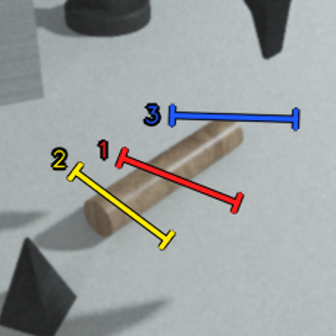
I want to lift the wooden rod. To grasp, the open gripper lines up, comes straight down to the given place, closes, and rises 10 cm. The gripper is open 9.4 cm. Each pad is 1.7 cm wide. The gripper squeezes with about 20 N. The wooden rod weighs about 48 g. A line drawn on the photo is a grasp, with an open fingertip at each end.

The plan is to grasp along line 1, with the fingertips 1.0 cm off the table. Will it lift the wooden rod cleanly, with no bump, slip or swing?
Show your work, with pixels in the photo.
Open fingertips: (121, 157) and (237, 203)
Way in: clear.
The fingers overlap it by 1.7 cm from their tips.
Width at the pads: 2.8 cm
Once gripped, the pads press on it about 5° from head-on.
Weight: about 48 g
Center of mass: (168, 171), 0.1 cm horizontally from the middle of where it's gripped
The pads can hold that.
Answer: Yes.
